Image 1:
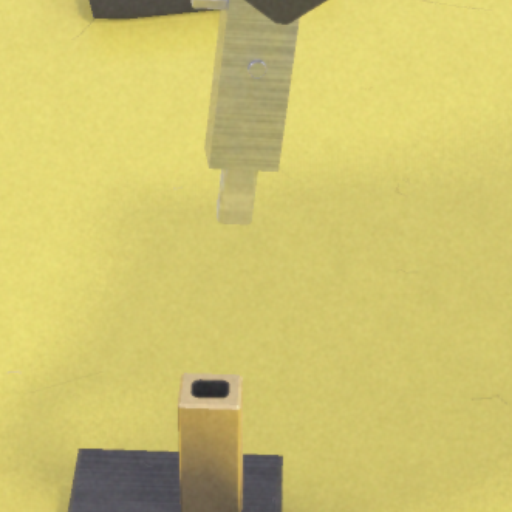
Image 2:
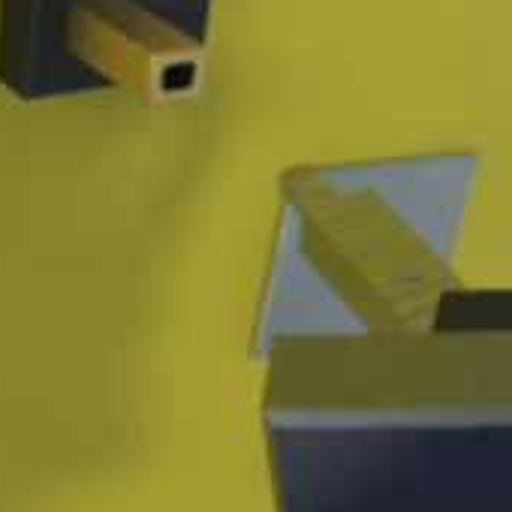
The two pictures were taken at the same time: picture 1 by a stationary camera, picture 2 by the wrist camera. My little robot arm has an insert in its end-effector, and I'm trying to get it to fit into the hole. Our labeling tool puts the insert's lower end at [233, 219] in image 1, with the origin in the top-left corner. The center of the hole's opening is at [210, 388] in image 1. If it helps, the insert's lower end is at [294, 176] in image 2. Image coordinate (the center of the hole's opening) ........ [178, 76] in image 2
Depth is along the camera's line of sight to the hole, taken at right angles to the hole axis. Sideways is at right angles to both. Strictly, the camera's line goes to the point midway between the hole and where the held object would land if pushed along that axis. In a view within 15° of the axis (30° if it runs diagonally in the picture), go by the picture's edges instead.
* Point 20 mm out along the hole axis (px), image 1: [207, 262]
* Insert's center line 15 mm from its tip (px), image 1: [248, 104]
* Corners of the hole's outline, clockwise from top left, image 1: [193, 380], [228, 381], [227, 397], [192, 396]
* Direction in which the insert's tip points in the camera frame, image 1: [-0.10, 0.87, 0.48]
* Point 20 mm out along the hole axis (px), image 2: [281, 143]
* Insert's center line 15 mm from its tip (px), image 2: [373, 260]
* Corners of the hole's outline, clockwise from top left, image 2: [164, 66], [194, 62], [191, 86], [161, 91]
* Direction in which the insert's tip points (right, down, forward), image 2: [-0.60, -0.55, 0.58]
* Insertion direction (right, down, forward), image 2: [-0.72, -0.41, 0.56]
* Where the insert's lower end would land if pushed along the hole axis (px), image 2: [156, 83]
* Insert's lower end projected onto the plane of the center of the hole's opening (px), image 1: [235, 387]

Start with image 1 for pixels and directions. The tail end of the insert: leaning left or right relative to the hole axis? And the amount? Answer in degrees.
7° right

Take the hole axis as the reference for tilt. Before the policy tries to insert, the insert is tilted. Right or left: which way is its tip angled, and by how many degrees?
Left, 7 degrees

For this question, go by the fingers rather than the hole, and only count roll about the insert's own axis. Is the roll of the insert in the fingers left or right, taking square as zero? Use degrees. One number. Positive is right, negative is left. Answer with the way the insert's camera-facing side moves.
-5

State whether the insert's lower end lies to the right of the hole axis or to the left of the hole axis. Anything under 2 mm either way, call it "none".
Right

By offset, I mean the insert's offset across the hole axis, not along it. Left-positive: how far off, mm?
-3.1 mm

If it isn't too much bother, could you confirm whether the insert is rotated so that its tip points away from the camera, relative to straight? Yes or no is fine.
No

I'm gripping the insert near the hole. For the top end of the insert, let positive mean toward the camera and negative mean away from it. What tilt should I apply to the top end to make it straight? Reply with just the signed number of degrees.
8

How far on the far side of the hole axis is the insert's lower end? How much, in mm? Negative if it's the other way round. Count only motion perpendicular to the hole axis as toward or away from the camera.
0.3
